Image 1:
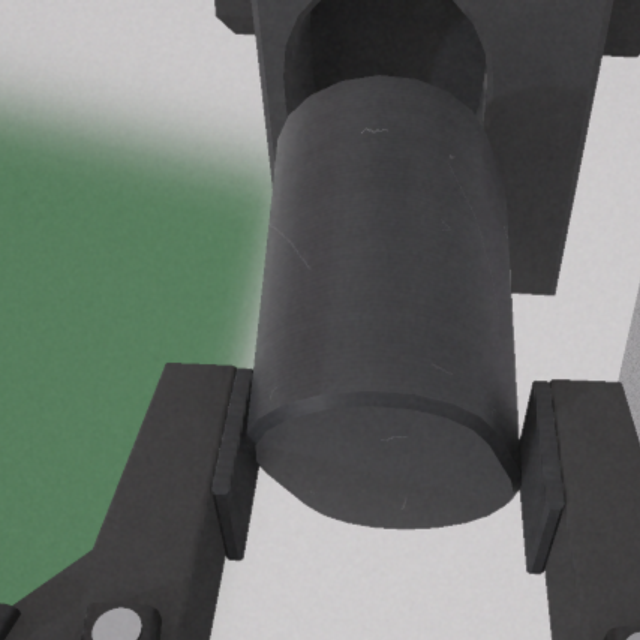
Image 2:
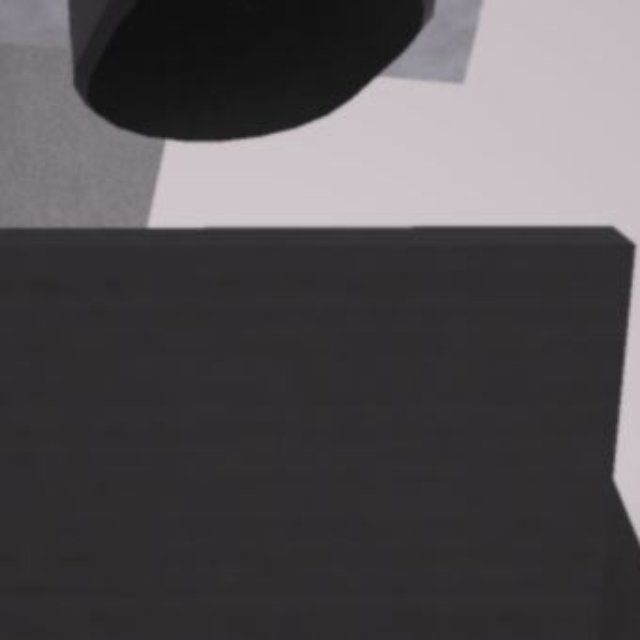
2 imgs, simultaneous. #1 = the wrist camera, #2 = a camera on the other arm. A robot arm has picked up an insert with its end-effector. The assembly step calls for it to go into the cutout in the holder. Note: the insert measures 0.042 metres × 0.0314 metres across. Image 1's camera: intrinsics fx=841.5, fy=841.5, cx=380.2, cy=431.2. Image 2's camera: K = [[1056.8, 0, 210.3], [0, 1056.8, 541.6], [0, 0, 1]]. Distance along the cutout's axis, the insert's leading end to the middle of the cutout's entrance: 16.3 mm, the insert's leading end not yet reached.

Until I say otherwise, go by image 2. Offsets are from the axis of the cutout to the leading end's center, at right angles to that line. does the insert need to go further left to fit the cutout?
no

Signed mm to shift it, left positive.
-2.9 mm

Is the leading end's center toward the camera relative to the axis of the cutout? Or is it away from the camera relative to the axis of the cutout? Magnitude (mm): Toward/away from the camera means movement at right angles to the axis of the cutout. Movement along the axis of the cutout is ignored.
away, 1.8 mm

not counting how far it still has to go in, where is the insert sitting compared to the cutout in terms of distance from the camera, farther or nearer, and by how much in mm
farther, 1.8 mm

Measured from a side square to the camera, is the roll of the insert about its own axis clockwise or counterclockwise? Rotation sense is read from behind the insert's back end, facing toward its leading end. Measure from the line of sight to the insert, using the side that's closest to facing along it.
counterclockwise

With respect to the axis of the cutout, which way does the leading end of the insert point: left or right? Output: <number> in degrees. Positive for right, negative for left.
5

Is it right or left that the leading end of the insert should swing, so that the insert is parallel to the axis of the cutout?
left

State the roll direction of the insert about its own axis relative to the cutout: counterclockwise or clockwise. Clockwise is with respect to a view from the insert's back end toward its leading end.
counterclockwise

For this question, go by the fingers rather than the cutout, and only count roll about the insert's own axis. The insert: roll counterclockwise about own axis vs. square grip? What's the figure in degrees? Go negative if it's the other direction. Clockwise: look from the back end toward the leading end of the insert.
21

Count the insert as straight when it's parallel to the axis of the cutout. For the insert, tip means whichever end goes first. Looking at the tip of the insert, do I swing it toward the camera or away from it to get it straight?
Away
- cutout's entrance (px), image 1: [387, 114]
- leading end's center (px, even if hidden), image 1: [396, 180]
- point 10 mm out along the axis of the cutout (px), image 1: [381, 146]
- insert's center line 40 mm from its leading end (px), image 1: [390, 410]
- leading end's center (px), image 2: [246, 65]
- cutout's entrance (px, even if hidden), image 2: [274, 237]
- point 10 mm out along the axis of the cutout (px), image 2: [275, 131]
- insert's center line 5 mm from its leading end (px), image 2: [242, 14]
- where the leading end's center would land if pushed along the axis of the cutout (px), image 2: [245, 237]
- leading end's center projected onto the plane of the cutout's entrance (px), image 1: [404, 126]

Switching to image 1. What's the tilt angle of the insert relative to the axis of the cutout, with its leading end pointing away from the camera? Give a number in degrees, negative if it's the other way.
-14

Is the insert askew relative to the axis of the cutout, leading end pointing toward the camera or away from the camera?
toward
